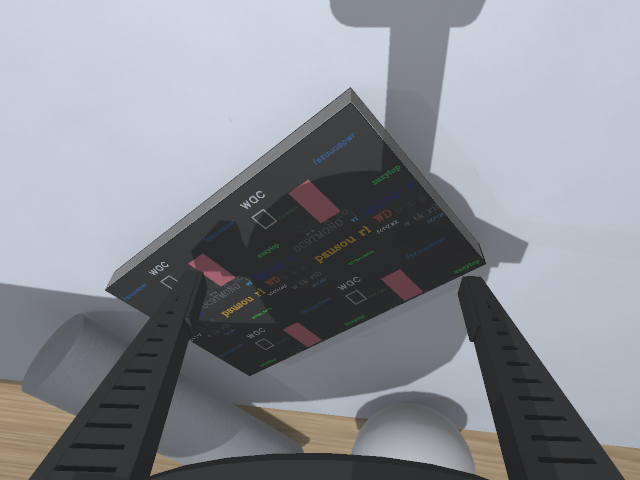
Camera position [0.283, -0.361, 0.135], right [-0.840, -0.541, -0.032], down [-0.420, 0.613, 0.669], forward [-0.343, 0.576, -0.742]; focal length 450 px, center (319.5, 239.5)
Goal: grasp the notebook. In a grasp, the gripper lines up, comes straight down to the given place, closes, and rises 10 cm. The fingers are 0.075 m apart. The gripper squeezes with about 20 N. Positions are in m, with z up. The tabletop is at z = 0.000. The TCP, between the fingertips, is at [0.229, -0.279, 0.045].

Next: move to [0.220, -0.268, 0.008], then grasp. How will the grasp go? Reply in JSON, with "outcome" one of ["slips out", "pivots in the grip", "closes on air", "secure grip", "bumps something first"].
{"outcome": "bumps something first"}

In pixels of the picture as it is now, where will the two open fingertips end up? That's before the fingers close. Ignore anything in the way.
[238, 232] and [437, 236]

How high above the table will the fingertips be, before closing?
0.008 m

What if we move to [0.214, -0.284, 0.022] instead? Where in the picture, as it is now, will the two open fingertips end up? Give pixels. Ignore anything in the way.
[267, 239] and [490, 243]

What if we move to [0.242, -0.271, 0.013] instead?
[183, 211] and [398, 214]

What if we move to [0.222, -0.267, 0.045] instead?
[214, 309] and [451, 314]

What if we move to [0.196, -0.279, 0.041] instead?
[301, 310] and [532, 315]
